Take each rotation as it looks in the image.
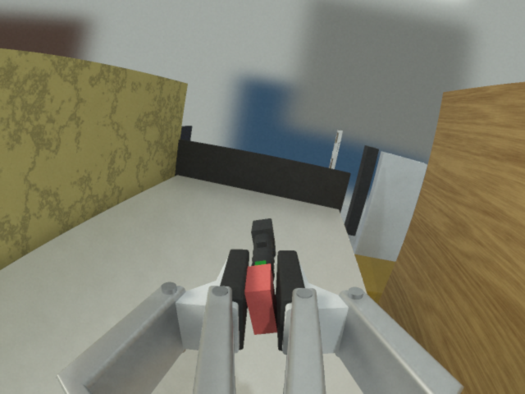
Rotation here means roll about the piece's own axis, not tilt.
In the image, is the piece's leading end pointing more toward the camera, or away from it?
away
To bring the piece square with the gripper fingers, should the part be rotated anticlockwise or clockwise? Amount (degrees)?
10° clockwise
